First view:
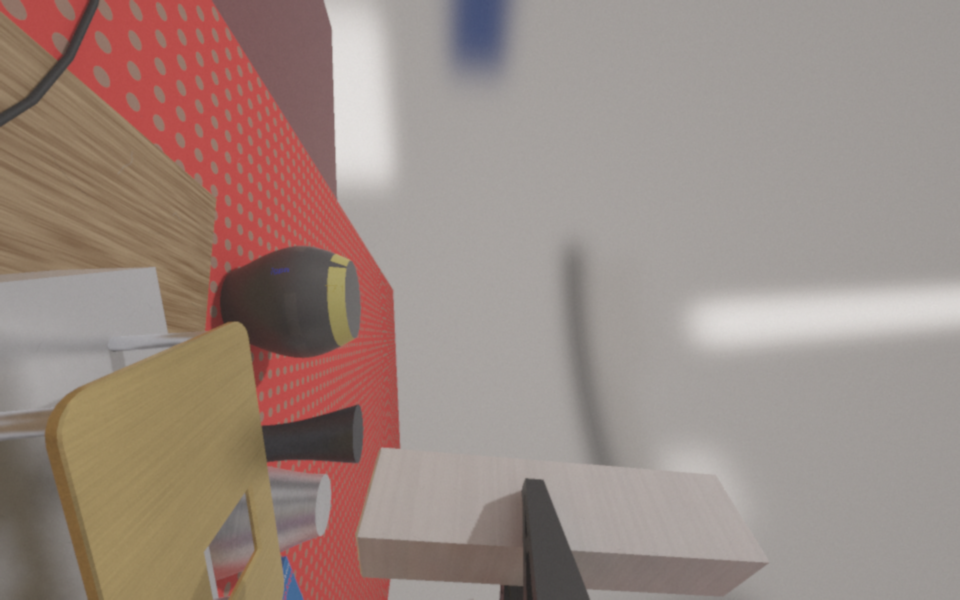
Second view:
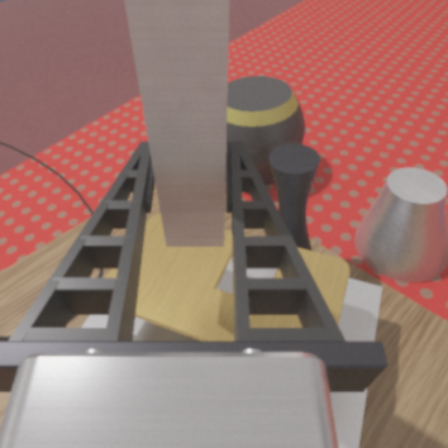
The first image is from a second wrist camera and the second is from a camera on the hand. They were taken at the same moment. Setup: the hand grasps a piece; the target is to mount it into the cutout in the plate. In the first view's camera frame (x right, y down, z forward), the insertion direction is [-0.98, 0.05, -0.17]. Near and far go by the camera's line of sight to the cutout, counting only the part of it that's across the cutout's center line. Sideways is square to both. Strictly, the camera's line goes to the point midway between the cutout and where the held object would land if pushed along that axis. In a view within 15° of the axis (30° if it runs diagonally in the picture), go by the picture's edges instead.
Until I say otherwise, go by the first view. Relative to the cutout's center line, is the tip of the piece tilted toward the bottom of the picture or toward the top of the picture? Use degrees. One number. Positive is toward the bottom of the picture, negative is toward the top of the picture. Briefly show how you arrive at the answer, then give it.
Tip at (369, 509)
50 mm back along its center line: (533, 520)
If it were straight, that would be at (529, 485)
The difference has a component of 35.8 px toward the bottom of the picture
At about 3.7 px/mm, that's 35.8 / 3.7 = 9.7 mm
Its back end leans asin(9.7 / 50) = 11° that way, so its tip points toward the top of the picture
=> -11
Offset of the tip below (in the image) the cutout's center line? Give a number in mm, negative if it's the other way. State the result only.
-5.1
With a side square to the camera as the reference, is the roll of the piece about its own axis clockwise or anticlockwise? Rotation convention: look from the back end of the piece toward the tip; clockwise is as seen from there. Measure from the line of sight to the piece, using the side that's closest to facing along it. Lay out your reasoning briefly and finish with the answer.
Across its tip, its midline runs from (357, 554) to (379, 472)
Square to the camera, that would run from (360, 558) to (378, 467)
So it's rolled about 25° clockwise
=> Clockwise
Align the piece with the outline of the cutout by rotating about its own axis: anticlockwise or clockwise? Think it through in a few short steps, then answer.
Across its tip, its midline runs from (357, 554) to (379, 472)
Matched to the cutout, that would run from (358, 543) to (379, 482)
So it's rolled about 23° anticlockwise
=> Clockwise
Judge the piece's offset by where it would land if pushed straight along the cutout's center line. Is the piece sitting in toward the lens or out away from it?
in
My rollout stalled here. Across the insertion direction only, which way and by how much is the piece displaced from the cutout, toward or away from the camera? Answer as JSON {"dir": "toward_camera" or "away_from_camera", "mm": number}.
{"dir": "toward_camera", "mm": 21.6}
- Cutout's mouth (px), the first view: (237, 550)
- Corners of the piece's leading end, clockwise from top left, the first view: (378, 451), (380, 491), (360, 572), (355, 534)
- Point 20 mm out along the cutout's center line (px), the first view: (303, 539)
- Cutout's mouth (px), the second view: (248, 274)
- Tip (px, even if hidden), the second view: (196, 223)
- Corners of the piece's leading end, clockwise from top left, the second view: (172, 202), (221, 202), (222, 245), (168, 245)
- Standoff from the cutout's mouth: 44.2 mm
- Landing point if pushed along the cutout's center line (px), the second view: (206, 284)
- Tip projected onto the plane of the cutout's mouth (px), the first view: (203, 535)
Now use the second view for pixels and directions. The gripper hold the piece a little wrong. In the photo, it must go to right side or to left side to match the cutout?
Right side
